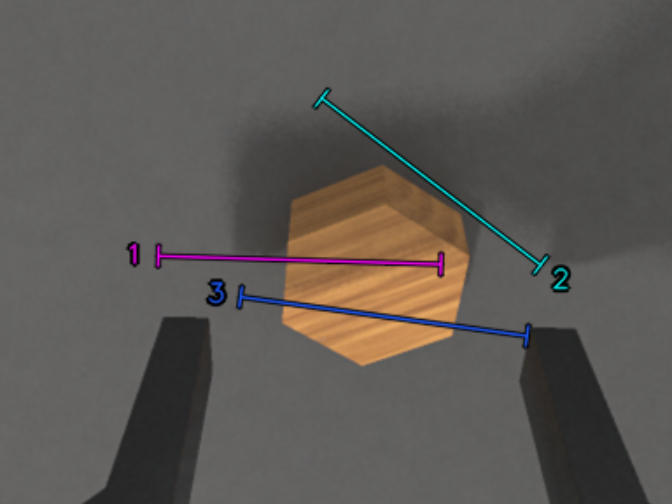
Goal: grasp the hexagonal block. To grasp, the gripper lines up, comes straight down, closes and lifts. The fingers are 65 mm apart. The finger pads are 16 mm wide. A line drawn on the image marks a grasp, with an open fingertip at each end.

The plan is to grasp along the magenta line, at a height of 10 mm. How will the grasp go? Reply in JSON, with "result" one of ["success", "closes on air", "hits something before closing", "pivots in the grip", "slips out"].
{"result": "hits something before closing"}
